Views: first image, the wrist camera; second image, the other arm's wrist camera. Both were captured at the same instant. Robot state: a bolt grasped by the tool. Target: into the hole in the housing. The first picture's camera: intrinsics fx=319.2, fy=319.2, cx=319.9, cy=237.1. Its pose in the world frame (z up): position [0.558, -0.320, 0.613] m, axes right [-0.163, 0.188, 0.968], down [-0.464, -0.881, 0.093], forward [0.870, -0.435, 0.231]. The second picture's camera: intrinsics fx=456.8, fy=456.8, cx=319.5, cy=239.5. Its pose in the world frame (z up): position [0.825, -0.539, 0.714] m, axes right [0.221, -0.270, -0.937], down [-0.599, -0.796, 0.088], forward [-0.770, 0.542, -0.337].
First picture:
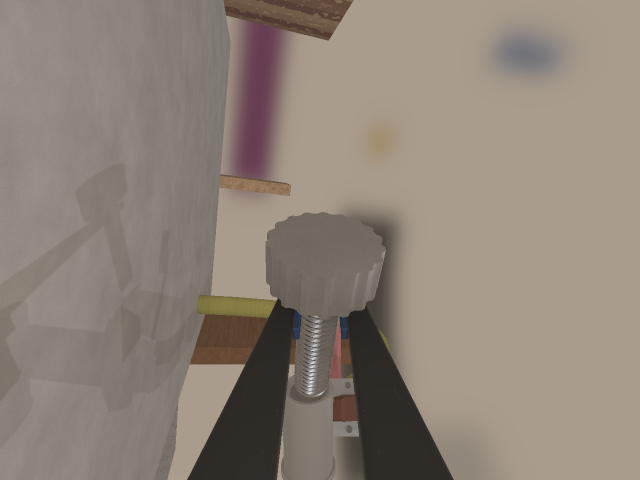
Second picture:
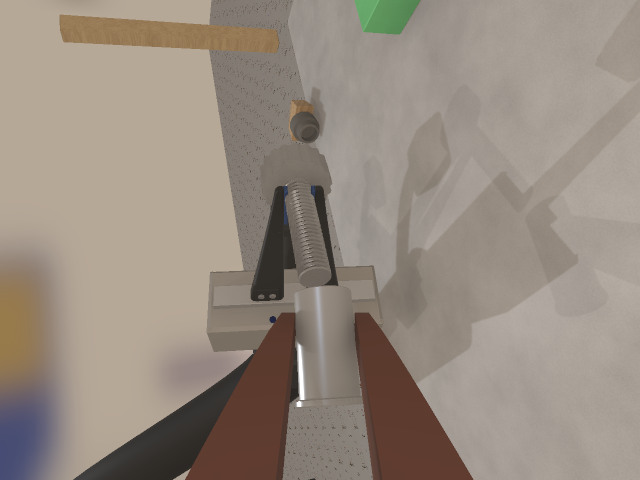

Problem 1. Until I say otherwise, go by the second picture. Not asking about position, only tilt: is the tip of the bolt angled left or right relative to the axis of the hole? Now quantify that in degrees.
Right, 6.4°

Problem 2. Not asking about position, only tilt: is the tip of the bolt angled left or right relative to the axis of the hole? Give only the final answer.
Right

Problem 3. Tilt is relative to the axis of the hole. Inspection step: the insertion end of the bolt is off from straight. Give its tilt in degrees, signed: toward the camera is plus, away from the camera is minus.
20.5°

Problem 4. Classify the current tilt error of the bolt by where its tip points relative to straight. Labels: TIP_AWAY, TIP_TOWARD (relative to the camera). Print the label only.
TIP_TOWARD

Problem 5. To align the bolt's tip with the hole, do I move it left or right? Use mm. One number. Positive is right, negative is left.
2.8

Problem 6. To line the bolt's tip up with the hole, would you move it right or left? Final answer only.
Right

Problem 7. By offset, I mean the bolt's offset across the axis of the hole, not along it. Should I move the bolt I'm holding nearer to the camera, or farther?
I should move it nearer.
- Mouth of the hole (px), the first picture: (307, 387)
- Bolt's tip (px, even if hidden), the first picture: (311, 381)
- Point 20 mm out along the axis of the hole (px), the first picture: (307, 349)
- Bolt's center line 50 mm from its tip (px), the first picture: (319, 299)
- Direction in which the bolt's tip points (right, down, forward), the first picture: [-0.08, 0.84, 0.54]
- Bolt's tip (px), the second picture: (315, 278)
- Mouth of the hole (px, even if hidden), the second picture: (322, 292)
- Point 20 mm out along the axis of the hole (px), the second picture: (319, 249)
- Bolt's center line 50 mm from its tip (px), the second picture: (300, 202)
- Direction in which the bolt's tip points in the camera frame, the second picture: [0.17, 0.74, -0.65]
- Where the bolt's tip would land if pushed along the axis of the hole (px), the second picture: (316, 297)
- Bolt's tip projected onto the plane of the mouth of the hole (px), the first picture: (311, 398)
